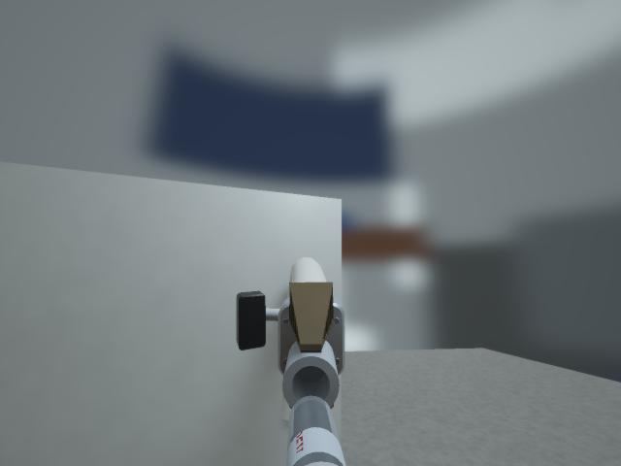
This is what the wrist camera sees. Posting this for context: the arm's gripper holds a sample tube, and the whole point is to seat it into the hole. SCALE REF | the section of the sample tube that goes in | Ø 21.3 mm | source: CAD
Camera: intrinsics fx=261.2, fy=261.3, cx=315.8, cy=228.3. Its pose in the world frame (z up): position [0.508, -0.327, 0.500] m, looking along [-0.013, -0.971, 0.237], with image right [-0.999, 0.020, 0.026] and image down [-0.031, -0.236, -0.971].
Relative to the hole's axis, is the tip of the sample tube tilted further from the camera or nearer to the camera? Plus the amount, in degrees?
further, 8 degrees

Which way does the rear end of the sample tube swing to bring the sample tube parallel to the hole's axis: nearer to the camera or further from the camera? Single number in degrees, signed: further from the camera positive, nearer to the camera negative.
8

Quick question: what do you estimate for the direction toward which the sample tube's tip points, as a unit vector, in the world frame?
[0.05, -1.00, 0.04]

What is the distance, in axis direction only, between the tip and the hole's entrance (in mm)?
26.3 mm

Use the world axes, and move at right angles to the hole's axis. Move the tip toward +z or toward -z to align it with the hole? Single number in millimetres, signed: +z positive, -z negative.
2.1

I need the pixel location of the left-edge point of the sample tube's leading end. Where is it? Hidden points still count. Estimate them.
(291, 419)

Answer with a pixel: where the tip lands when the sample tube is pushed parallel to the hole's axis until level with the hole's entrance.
(311, 389)

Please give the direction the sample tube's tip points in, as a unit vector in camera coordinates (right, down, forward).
[-0.07, 0.20, 0.98]

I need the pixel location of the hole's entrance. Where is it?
(310, 385)

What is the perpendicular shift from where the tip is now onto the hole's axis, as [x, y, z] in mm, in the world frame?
[0.2, 0.4, 2.1]

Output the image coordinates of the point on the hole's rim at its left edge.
(291, 385)

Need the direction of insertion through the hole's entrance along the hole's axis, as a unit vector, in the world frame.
[0.00, -0.98, 0.17]

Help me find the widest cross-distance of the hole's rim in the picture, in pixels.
40 px

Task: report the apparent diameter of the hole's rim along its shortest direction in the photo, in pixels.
38 px

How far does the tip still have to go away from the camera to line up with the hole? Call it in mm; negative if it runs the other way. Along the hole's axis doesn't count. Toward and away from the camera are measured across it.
-2.1

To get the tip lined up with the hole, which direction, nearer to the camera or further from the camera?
nearer

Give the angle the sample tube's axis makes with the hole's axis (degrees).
8 degrees
